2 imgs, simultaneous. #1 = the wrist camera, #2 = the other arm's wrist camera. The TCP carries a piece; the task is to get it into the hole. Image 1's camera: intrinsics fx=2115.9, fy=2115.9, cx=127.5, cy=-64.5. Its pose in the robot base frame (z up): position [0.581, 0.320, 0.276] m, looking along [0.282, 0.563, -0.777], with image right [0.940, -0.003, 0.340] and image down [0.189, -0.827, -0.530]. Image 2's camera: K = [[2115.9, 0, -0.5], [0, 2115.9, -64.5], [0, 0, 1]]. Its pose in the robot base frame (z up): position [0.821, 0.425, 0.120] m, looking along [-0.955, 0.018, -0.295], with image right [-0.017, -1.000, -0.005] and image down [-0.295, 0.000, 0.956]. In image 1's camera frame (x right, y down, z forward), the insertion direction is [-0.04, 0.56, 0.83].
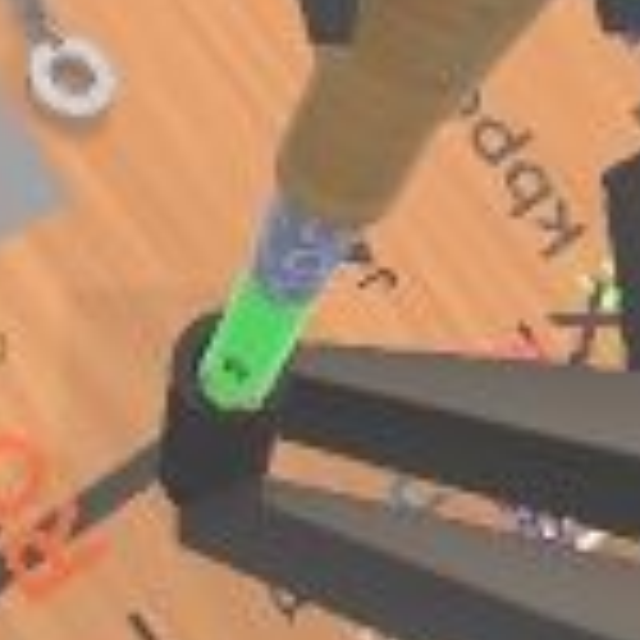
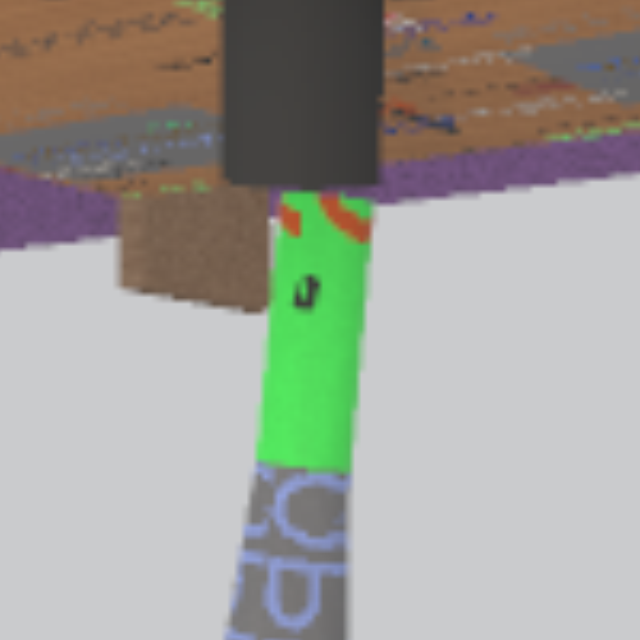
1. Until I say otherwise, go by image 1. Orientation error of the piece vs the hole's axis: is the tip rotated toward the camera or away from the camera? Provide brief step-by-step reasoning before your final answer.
Tip at [233, 379]
50 mm back along its center line: [381, 86]
If it were straight, that would be at [281, 138]
The difference has a component of 77.8 px away from the camera
At about 10.58 px/mm, that's 77.8 / 10.58 = 7.4 mm
Its tail end leans asin(7.4 / 50) = 9° that way, so its tip points toward the camera
=> toward
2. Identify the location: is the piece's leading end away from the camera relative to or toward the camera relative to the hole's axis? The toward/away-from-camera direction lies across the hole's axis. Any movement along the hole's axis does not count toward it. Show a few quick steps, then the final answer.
Image 1: tip at [233, 379], hole at [232, 365]
Image 2: tip at [327, 197], hole at [300, 179]
Let g be the gap along the axis, d the offset away from image 1's camera, and s the offset to the right in image 1
s ≈ 0.4 mm
In image 1 it looks -1.4 mm out along the axis: 0.4 g + 0.92 d = -1.4
In image 2 it looks 1.3 mm out along the axis: 0.99 g + 0.04 d + 0.12 s = 1.3
Solving: g = 1.3 mm, d = -2.1 mm
=> toward
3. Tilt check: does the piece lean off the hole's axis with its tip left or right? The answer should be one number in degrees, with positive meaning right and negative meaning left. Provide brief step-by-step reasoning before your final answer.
Tip at [233, 379]
50 mm back along its center line: [381, 86]
If it were straight, that would be at [281, 138]
The difference has a component of 89.0 px right
At about 12.31 px/mm, that's 89.0 / 12.31 = 7.2 mm
Its tail end leans asin(7.2 / 50) = 8° that way, so its tip points left
=> -8
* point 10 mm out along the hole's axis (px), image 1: [240, 324]
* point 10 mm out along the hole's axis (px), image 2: [300, 310]
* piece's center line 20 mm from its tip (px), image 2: [303, 463]
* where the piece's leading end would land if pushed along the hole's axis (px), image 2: [327, 179]
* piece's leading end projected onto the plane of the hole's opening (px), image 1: [232, 384]
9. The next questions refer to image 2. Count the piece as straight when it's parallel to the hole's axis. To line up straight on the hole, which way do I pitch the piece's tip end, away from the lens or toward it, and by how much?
Toward the lens, 11°
